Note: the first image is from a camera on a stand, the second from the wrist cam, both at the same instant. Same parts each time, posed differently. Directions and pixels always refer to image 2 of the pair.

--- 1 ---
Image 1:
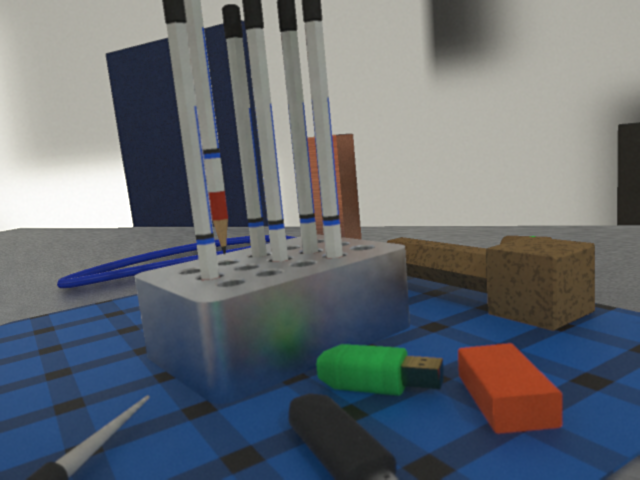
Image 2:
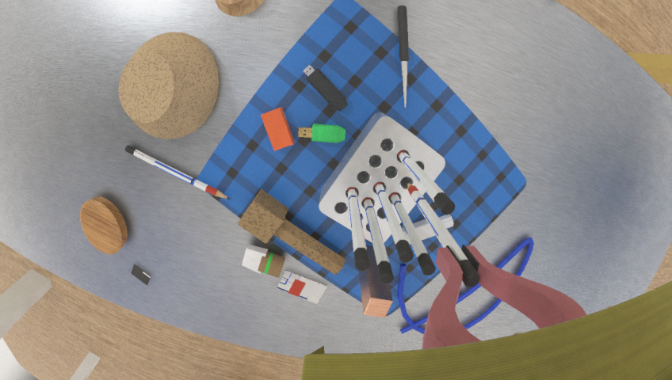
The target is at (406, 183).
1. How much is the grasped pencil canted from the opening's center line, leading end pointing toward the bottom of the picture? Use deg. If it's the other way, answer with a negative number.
0
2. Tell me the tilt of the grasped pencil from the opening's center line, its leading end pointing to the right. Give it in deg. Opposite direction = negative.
0
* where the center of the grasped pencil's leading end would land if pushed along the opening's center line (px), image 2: (406, 181)

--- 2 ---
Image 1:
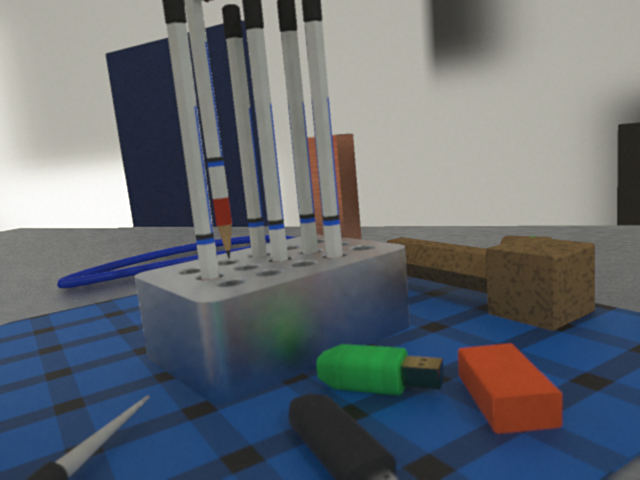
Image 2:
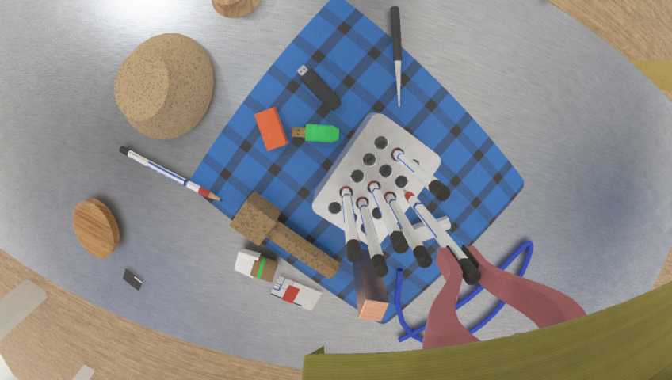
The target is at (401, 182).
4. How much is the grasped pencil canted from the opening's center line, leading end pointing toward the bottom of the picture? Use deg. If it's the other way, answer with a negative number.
0
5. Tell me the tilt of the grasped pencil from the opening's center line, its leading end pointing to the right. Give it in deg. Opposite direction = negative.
-1
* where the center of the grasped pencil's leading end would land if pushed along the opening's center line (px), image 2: (404, 190)

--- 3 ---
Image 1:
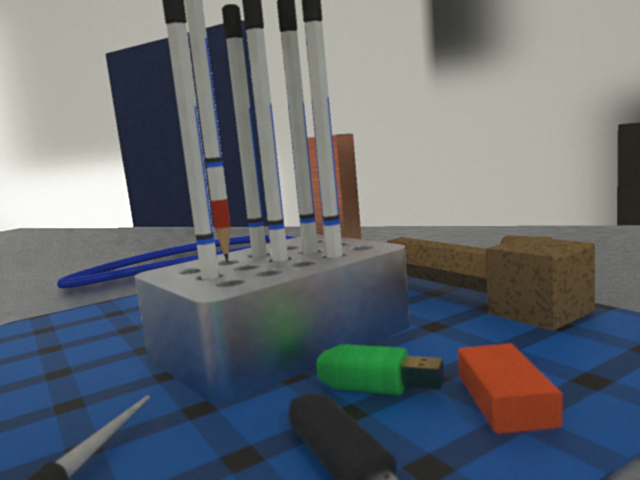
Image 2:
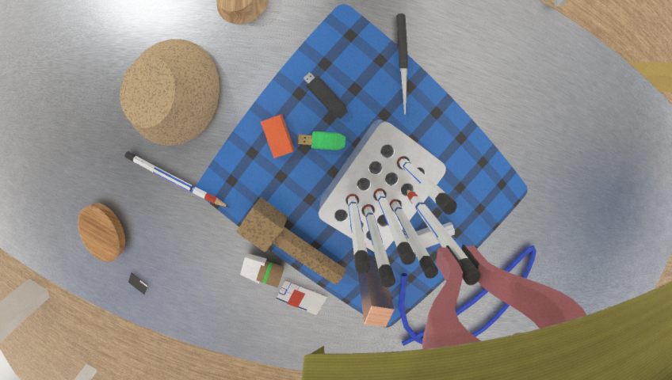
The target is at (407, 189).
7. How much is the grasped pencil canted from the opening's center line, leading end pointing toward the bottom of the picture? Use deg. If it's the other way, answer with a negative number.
0
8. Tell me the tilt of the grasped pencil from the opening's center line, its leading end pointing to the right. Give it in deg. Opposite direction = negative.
0
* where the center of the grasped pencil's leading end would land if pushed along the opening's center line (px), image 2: (407, 189)

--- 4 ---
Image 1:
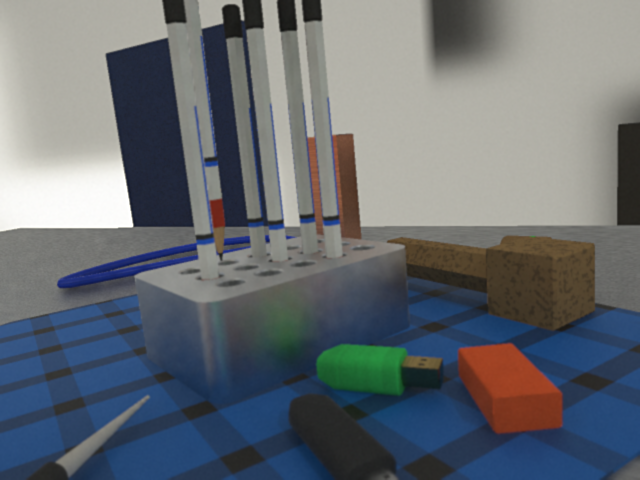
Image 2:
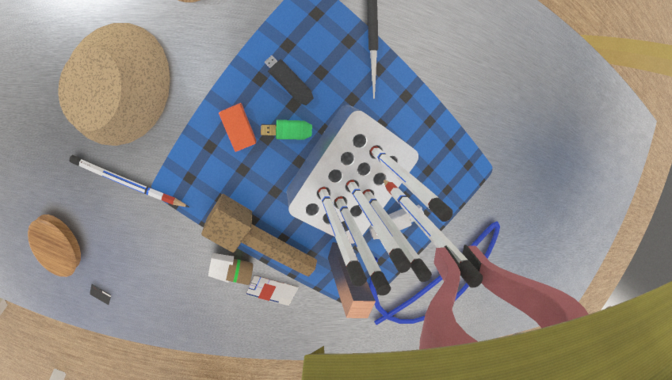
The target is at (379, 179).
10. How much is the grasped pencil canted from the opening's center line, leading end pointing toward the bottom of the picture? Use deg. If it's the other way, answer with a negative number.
+2
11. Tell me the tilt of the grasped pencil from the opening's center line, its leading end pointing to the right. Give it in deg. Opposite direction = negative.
+1
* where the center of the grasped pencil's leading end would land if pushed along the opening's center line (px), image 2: (383, 179)

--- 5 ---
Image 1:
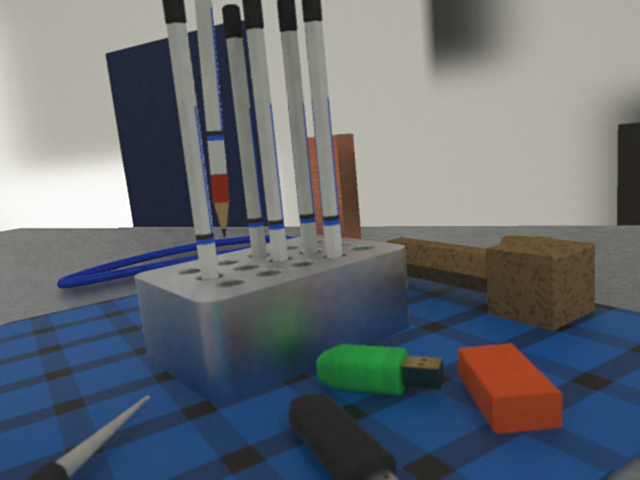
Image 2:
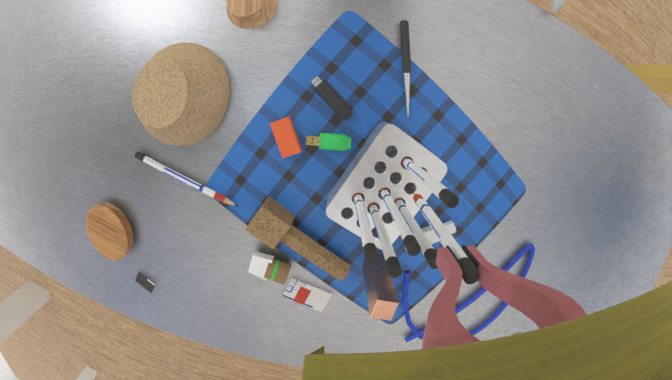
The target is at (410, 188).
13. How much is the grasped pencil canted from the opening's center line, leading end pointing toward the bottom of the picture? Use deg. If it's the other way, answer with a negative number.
+1
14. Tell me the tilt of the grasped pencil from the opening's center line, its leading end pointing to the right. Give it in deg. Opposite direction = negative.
+3
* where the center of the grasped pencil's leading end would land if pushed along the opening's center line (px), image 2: (410, 189)

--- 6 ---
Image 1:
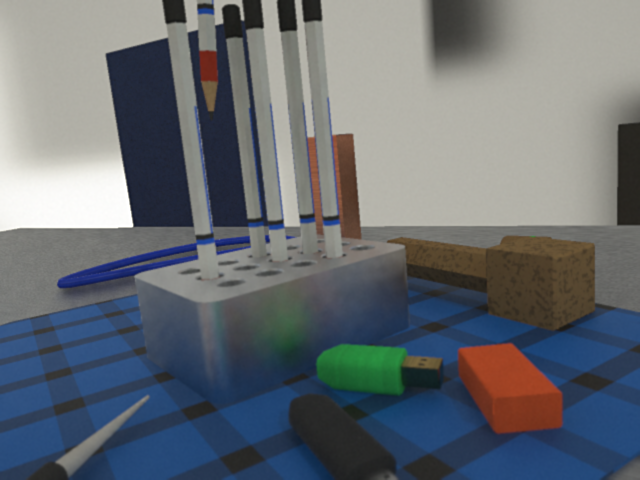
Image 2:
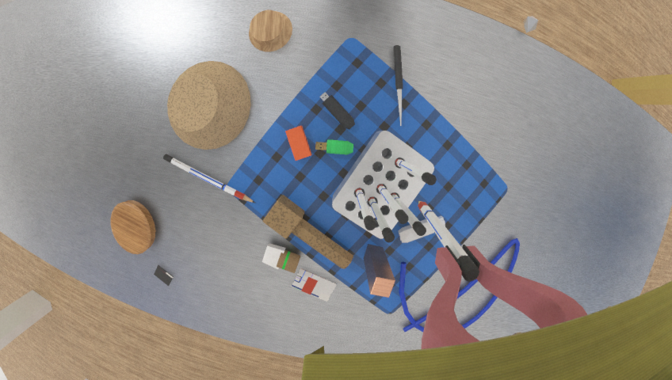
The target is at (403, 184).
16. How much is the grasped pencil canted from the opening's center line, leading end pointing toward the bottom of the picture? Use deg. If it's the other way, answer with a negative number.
0
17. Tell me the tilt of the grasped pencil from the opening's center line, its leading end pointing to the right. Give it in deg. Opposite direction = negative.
+5
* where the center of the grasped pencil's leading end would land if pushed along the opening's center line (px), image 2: (403, 187)
